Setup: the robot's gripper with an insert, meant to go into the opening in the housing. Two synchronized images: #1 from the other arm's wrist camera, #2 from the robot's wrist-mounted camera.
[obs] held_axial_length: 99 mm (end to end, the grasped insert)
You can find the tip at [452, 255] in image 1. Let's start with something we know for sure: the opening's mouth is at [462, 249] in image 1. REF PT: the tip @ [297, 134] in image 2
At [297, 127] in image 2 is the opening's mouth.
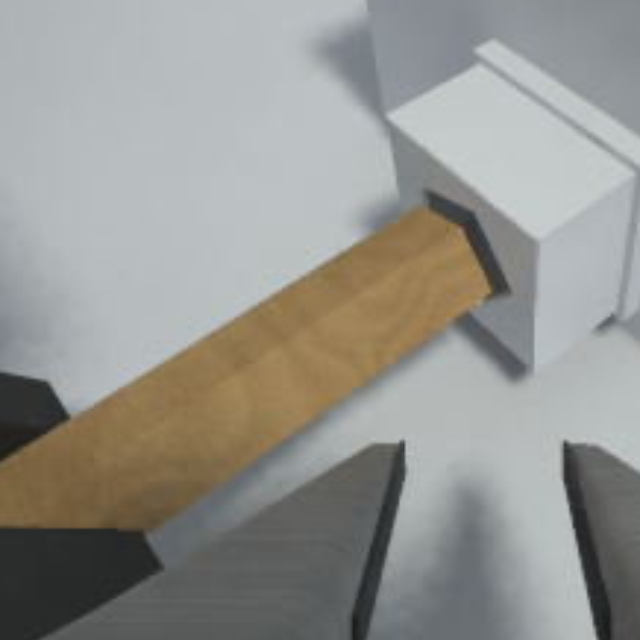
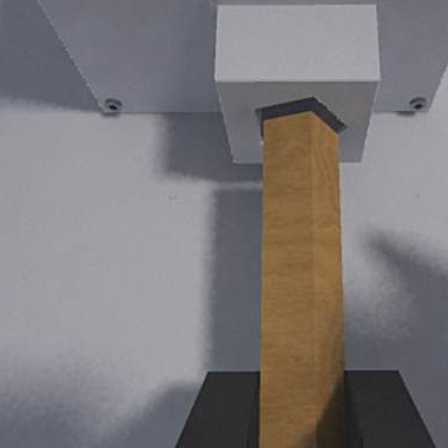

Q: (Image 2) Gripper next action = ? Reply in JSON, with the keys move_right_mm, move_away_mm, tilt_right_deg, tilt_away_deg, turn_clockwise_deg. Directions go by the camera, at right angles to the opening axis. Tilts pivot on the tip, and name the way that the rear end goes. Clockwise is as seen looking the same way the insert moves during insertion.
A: {"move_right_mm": 0.0, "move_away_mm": 0.0, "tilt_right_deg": 0, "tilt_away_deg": 0, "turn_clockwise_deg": 0}
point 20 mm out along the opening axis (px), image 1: [373, 307]
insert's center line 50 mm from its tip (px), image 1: [206, 419]
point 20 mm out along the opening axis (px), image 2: [298, 192]
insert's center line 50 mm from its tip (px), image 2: [299, 309]
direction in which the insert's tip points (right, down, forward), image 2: [-0.01, -0.97, 0.26]
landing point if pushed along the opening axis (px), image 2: [297, 127]
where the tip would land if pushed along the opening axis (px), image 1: [462, 249]
